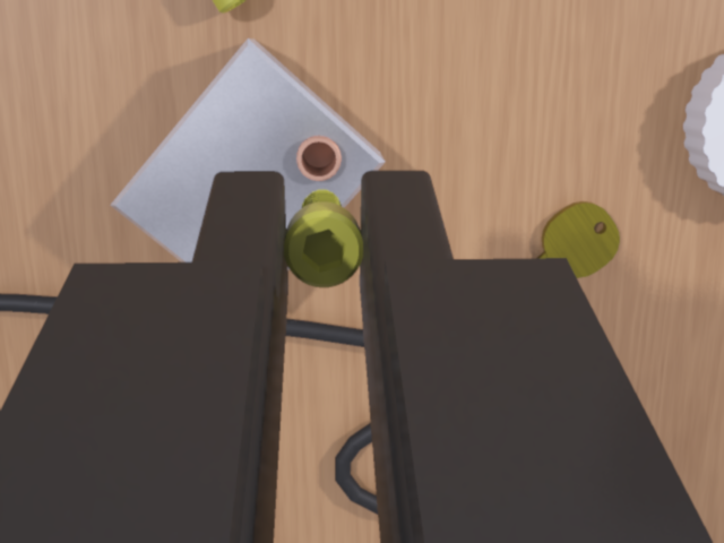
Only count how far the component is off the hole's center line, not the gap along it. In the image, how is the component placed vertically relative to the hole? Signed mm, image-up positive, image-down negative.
-1.0 mm
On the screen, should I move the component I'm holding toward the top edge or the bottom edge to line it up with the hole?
top
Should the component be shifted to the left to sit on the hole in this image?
Yes
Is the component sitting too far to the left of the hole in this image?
No
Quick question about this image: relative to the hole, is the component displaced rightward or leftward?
It's displaced rightward.
